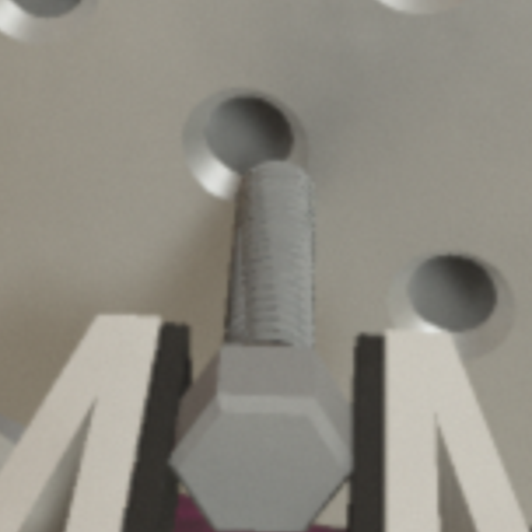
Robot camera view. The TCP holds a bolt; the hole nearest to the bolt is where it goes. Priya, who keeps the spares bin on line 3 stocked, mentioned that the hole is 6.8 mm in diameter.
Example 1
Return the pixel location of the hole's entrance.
x=245, y=146
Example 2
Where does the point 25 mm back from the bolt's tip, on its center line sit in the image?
x=262, y=461
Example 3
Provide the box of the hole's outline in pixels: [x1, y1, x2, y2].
[200, 105, 290, 187]
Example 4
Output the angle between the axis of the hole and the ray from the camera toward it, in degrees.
33.3°
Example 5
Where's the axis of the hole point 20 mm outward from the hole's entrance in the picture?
x=177, y=326
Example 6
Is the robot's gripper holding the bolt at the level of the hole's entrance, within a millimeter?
Yes
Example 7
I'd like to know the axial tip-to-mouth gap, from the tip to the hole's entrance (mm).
0.6 mm
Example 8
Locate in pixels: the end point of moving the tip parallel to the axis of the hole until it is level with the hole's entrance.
x=278, y=188
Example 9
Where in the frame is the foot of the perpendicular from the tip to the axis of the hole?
x=243, y=150
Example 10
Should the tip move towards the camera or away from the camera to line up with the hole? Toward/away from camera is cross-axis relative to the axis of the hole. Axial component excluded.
Towards
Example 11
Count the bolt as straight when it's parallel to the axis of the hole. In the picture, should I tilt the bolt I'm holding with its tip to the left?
No
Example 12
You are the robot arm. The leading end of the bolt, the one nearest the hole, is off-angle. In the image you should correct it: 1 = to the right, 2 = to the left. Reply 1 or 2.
1
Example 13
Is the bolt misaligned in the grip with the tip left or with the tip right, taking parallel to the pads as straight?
Left
